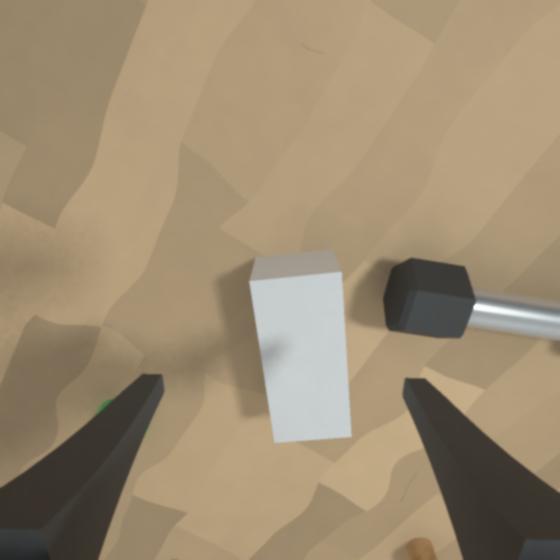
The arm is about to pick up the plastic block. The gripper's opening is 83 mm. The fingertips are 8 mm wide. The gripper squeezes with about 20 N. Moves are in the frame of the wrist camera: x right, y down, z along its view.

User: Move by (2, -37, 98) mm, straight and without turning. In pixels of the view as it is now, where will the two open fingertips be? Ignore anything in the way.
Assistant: (217, 277) and (351, 278)

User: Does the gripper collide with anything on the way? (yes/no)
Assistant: no

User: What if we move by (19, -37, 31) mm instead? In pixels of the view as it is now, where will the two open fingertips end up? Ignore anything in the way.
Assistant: (230, 277) and (423, 280)

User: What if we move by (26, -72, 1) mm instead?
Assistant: (238, 176) and (476, 178)
